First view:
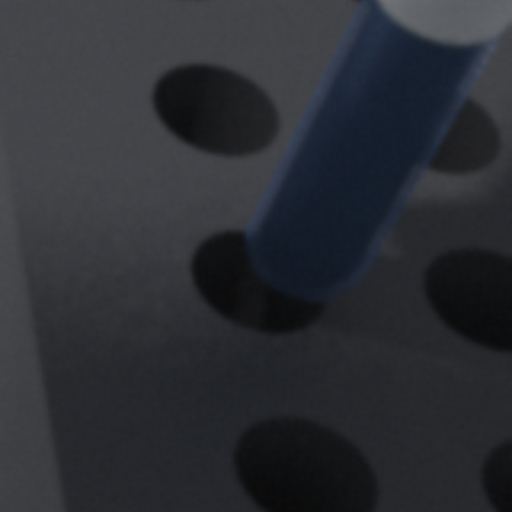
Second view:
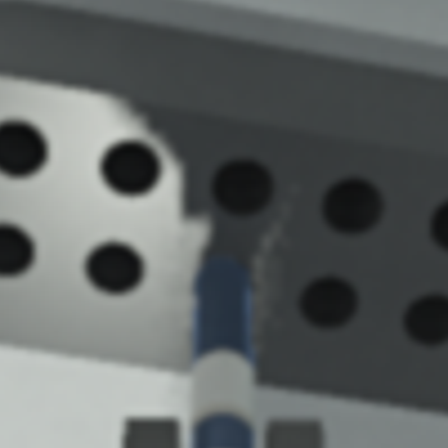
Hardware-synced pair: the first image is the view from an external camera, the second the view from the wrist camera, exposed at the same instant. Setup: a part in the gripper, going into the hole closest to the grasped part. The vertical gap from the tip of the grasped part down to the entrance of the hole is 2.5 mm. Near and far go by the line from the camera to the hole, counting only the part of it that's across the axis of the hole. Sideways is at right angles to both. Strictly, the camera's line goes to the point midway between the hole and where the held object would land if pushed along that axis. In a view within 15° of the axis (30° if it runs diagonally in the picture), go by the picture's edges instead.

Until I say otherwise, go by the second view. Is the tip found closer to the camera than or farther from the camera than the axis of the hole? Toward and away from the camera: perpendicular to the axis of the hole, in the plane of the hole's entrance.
closer
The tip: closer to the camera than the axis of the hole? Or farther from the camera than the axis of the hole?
closer
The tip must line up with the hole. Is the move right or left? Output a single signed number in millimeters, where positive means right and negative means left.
0.2
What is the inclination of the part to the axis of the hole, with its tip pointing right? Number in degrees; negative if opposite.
-0.7
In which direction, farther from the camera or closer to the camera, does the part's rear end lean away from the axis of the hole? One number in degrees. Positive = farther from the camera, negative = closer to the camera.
1.9
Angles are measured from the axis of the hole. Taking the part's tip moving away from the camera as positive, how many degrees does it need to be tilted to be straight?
1.9°
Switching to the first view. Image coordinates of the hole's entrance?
(258, 281)
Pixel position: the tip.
(301, 259)
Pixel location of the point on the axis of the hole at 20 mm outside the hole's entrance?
(346, 120)
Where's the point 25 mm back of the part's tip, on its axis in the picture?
(410, 54)
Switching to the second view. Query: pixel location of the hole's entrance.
(222, 286)
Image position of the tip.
(222, 278)
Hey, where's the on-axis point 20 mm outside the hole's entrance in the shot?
(221, 343)
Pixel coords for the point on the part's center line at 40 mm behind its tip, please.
(222, 411)
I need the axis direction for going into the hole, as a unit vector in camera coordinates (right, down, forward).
[-0.02, -0.45, 0.89]
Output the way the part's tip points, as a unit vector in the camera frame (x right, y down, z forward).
[-0.03, -0.49, 0.87]
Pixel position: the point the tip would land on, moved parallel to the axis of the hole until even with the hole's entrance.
(222, 271)
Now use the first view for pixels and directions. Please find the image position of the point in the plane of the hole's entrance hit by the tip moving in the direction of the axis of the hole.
(291, 277)
